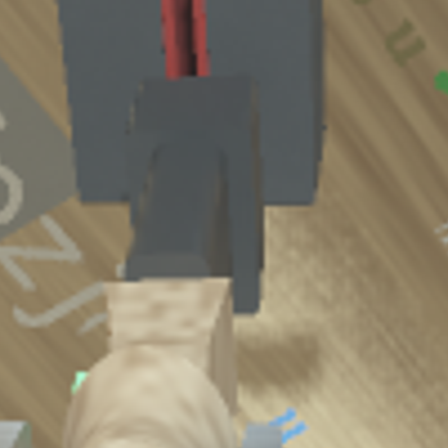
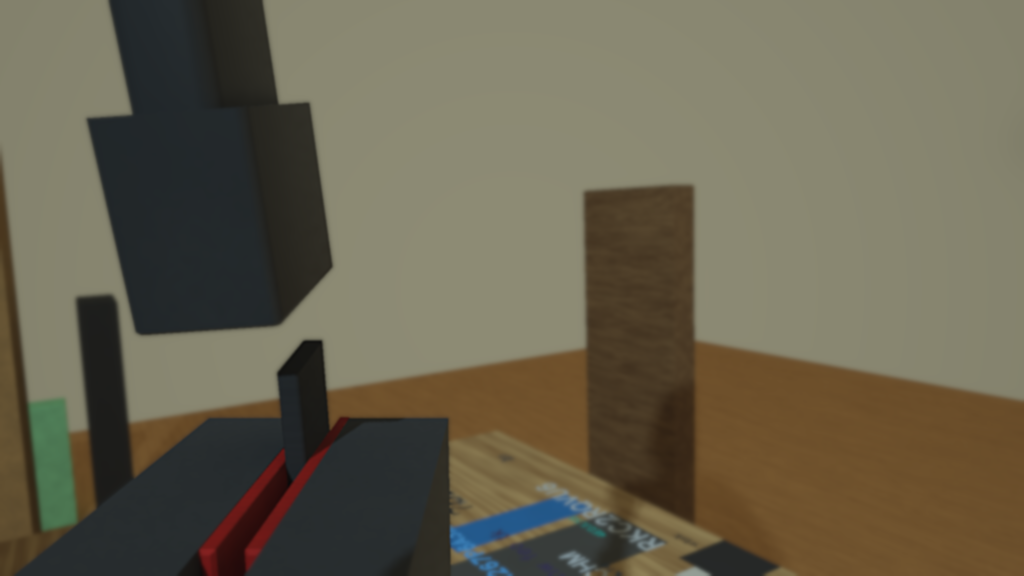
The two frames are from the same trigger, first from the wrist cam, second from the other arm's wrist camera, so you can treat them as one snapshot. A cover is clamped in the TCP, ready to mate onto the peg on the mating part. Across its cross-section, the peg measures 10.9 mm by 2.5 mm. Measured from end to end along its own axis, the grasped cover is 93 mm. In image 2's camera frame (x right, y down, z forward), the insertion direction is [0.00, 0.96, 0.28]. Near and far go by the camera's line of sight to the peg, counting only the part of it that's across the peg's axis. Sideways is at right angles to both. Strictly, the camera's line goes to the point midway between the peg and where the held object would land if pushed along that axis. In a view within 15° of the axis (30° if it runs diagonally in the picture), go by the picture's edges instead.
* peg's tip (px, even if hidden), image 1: (180, 169)
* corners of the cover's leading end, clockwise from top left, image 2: (131, 337), (222, 275), (335, 267), (281, 327)
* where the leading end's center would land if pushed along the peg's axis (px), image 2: (255, 366)
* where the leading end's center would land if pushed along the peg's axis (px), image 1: (211, 144)
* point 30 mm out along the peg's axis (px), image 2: (277, 88)
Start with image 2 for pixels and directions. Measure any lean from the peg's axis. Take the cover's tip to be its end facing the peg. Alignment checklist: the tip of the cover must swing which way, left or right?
left
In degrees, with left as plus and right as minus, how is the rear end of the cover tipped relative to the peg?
+4°
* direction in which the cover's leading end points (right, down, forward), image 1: [0.04, -0.49, 0.87]
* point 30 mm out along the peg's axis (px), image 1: (144, 259)
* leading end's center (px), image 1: (203, 166)
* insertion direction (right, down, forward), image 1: [0.11, -0.49, 0.86]
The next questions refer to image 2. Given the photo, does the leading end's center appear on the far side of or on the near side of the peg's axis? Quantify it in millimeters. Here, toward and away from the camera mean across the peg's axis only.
near side, 1.7 mm
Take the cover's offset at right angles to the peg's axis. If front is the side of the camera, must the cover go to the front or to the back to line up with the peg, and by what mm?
To the back, 1.7 mm.
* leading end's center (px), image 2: (247, 297)
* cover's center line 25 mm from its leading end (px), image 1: (190, 242)
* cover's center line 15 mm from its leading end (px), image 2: (223, 158)
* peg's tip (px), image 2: (301, 355)
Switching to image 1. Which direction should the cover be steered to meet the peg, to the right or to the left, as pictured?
It should be steered to the left.
